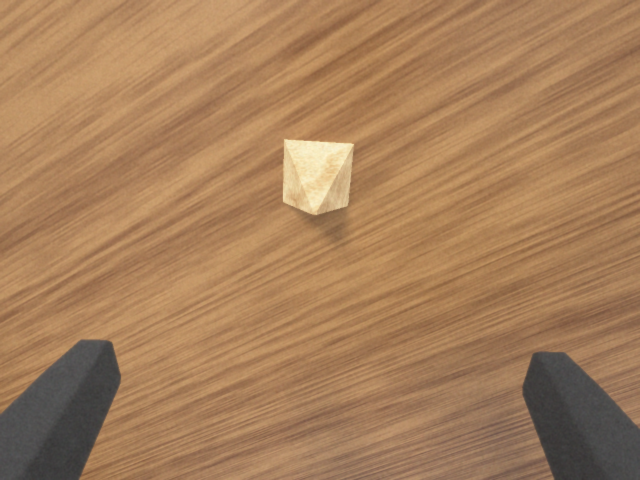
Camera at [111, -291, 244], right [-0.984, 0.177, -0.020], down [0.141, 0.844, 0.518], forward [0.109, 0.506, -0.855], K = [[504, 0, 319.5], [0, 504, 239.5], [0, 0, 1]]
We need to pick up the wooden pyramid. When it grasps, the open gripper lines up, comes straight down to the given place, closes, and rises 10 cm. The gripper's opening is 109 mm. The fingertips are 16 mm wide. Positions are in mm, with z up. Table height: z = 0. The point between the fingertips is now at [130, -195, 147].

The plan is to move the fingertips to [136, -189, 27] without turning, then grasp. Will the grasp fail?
No.

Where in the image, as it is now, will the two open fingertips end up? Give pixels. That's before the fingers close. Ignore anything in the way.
[201, 188] and [431, 194]

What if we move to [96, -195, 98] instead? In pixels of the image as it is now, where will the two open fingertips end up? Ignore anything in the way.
[263, 245] and [583, 253]
